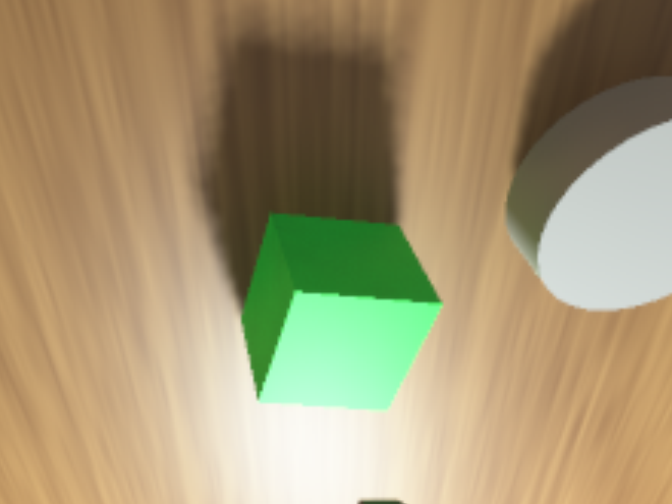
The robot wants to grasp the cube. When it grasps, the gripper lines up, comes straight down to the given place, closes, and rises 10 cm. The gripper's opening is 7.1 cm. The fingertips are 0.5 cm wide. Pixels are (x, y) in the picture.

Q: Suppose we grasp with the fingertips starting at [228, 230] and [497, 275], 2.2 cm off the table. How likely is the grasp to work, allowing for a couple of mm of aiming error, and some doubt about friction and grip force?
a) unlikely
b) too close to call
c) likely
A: b
